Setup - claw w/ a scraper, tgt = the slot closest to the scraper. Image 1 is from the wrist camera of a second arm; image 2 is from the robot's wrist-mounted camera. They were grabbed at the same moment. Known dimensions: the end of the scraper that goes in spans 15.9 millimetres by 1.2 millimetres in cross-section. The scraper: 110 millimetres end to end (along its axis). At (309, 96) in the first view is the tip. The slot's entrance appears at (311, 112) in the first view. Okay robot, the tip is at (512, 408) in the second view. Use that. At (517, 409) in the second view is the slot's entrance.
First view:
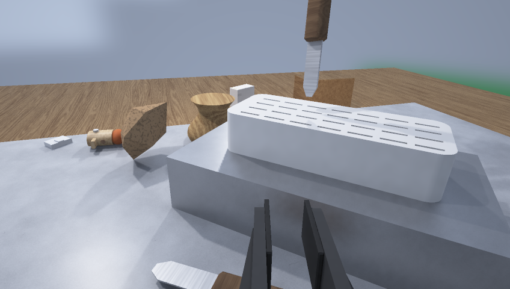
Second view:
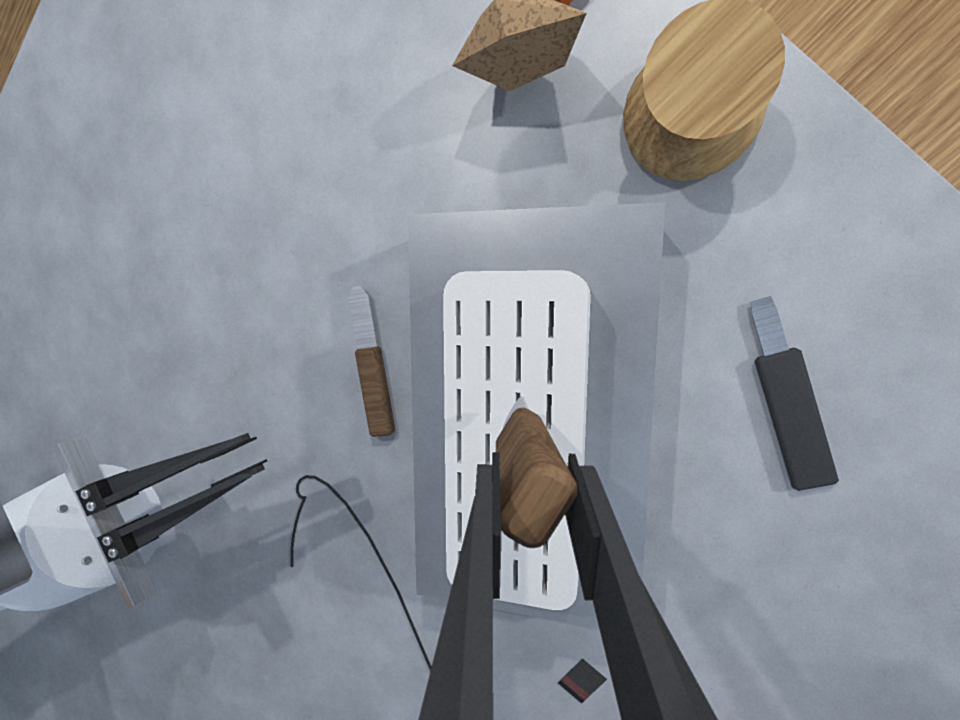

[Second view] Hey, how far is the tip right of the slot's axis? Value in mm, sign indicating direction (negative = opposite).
-0.1
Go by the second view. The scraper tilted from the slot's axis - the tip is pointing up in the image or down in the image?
Down
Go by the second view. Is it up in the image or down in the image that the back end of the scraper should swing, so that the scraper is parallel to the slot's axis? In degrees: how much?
3 degrees down
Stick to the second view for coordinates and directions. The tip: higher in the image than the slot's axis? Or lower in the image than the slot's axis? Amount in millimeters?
3.8 mm higher
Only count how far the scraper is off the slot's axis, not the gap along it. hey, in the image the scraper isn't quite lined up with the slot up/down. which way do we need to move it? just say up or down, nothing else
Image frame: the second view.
down
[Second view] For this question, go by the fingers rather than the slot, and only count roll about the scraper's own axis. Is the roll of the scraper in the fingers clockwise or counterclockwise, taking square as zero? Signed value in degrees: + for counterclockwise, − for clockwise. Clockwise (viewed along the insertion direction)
-30
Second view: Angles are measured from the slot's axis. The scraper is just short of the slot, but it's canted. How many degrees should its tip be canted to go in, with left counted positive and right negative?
-14°
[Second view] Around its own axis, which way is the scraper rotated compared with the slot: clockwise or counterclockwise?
Clockwise
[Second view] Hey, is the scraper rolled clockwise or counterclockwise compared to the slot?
Clockwise
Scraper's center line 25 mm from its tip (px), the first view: (312, 66)
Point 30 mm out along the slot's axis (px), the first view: (315, 76)
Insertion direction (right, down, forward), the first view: [-0.02, 0.91, 0.41]
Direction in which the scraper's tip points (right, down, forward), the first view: [-0.08, 0.98, 0.17]
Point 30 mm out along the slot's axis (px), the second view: (504, 427)
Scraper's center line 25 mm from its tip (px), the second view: (515, 420)
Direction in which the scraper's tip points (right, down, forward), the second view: [0.01, -0.09, 1.00]
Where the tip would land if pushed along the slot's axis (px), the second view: (517, 402)
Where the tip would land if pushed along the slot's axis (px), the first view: (307, 111)
